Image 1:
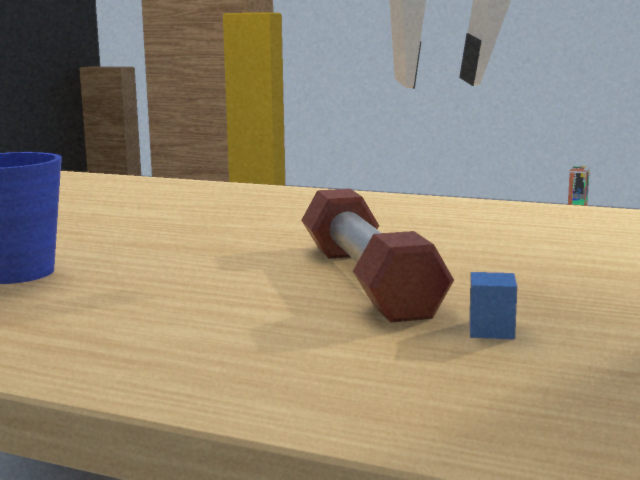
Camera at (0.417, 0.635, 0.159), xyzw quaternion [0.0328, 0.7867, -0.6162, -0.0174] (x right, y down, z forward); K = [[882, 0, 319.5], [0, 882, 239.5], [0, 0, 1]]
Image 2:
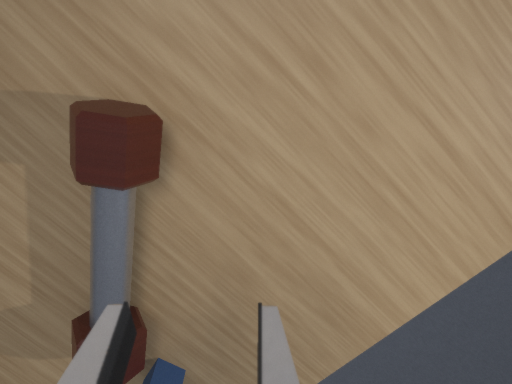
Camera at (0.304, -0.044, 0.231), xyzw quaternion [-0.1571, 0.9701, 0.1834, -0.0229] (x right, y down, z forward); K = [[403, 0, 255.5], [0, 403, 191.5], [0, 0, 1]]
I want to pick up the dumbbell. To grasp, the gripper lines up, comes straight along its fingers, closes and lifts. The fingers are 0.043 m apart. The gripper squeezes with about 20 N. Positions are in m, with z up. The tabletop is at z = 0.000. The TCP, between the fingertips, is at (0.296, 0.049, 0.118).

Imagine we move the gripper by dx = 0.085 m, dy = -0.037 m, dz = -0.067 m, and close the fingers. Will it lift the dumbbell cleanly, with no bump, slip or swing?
No
